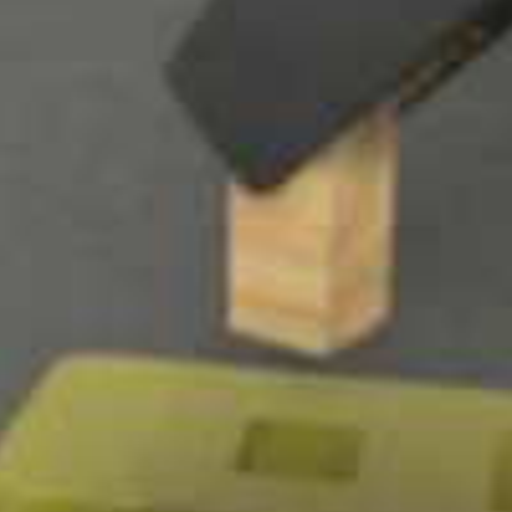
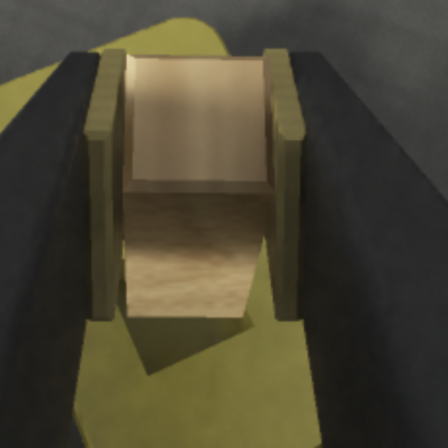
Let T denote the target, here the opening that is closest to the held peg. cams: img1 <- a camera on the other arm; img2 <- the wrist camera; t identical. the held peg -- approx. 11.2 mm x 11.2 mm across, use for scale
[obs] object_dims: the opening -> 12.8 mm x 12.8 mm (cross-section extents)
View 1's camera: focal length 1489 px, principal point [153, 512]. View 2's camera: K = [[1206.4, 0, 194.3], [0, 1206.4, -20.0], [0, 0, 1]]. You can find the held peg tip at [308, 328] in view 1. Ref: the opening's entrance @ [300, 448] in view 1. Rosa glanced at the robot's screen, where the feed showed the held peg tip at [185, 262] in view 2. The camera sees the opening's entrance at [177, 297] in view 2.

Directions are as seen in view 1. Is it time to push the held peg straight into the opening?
Not yet. Roll the held peg 25° anticlockwise, as seen from its upper end. Then push it straight in.
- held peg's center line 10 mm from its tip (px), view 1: [311, 235]
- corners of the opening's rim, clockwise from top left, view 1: [252, 415], [367, 426], [353, 484], [230, 471]
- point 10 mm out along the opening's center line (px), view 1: [304, 363]
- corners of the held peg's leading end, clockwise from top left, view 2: [137, 215], [233, 216], [234, 311], [135, 311]
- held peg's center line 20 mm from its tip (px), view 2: [192, 192]
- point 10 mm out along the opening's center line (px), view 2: [180, 271]
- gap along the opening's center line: 13.8 mm
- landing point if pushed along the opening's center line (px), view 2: [180, 298]
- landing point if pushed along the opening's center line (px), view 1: [303, 447]
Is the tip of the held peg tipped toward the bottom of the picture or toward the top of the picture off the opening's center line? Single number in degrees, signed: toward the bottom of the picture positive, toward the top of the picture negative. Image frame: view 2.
1
